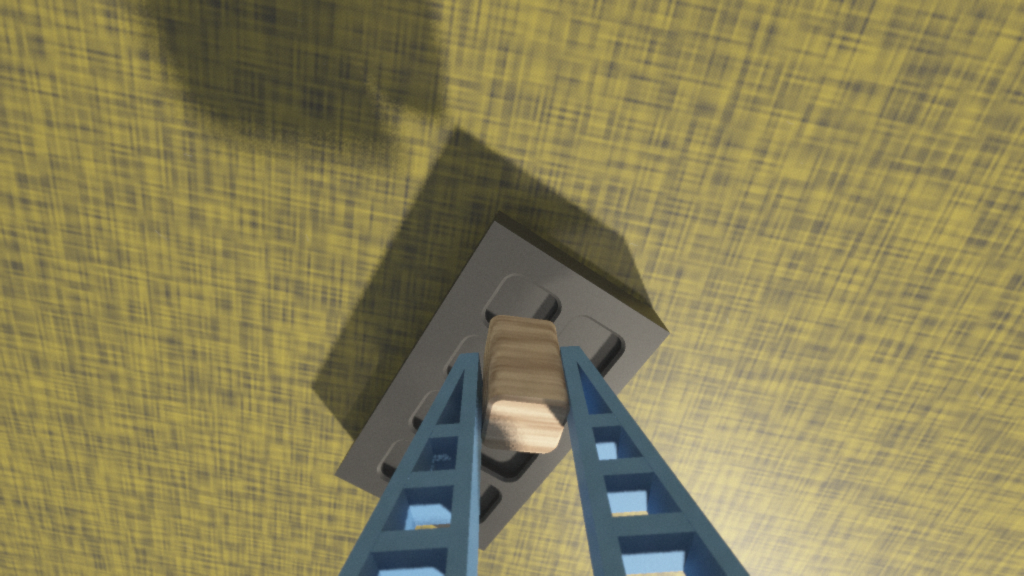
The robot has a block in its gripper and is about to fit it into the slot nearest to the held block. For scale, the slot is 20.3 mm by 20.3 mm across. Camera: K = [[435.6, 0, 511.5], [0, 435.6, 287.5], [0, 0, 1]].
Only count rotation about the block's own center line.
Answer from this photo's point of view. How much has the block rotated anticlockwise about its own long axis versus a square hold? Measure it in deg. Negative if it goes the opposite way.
-13
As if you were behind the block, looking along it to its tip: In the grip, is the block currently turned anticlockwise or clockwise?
Clockwise
